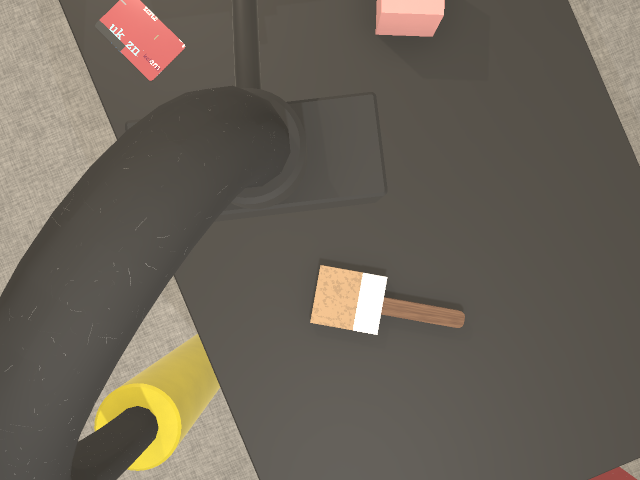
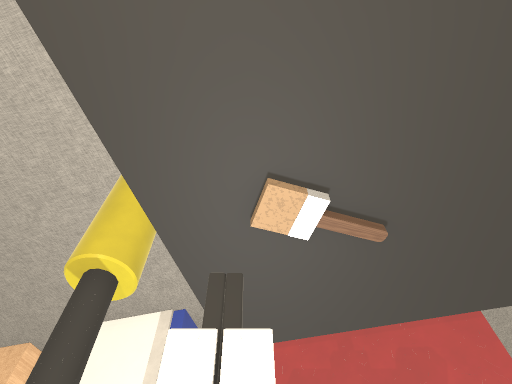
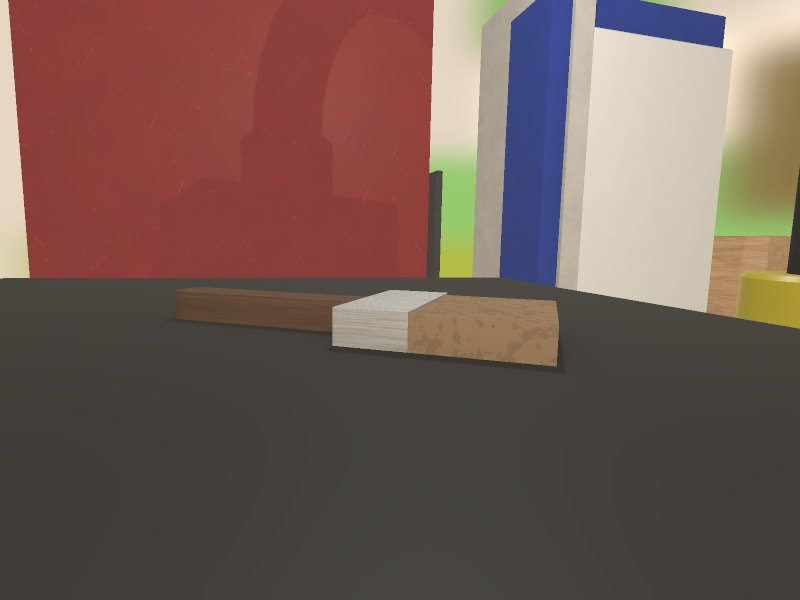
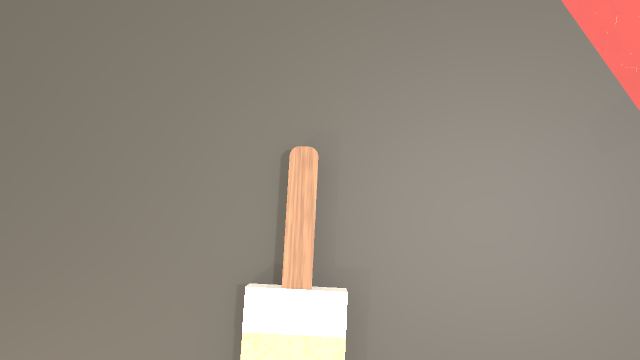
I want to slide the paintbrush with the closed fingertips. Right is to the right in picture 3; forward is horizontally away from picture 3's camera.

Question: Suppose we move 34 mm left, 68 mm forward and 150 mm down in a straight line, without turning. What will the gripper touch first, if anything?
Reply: Nothing
